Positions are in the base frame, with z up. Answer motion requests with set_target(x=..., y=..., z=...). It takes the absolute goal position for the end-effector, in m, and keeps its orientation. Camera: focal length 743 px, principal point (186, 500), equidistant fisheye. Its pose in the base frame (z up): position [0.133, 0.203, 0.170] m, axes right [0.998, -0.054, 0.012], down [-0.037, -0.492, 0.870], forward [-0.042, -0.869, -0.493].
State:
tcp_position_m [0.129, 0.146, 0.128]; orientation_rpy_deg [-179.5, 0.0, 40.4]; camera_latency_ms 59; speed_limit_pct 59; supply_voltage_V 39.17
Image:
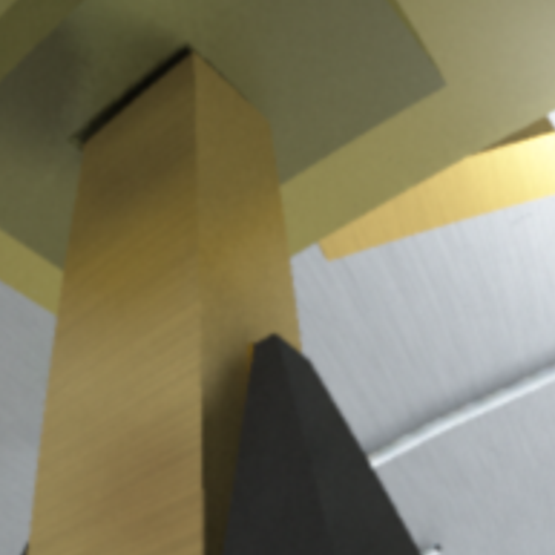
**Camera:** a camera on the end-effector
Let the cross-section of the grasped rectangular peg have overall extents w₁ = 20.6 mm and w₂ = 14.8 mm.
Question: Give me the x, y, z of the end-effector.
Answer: [0.129, 0.146, 0.128]
